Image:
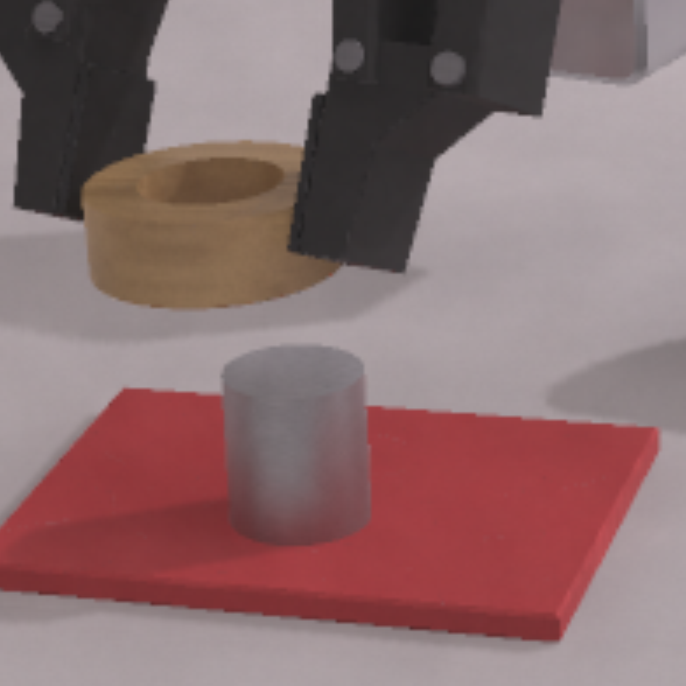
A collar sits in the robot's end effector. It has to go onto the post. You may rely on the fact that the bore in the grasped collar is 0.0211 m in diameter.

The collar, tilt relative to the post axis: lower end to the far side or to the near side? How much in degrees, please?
near side, 1°
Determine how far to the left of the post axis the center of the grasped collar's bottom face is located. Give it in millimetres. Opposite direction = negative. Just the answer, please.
+10
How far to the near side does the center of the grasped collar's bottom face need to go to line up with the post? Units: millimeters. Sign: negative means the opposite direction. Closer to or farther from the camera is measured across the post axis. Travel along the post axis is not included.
+6
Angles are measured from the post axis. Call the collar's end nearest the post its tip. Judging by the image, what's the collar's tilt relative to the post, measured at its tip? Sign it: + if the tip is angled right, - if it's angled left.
2°
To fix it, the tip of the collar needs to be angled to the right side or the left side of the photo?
It needs to be angled to the left side.
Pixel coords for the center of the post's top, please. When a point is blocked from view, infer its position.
(292, 371)
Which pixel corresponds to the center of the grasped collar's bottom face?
(218, 264)
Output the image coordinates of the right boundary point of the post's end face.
(364, 367)
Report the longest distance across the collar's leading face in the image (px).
257 px
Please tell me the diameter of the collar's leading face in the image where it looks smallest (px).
85 px
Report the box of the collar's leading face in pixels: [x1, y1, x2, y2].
[89, 222, 345, 310]
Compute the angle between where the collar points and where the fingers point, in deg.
25°
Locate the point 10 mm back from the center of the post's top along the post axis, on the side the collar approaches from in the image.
(289, 304)
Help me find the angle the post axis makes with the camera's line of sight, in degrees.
68°
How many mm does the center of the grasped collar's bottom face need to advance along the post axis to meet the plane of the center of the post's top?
14 mm
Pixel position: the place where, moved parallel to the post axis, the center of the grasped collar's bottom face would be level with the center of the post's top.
(223, 358)
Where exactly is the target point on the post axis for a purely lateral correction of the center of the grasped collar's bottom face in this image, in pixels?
(287, 277)
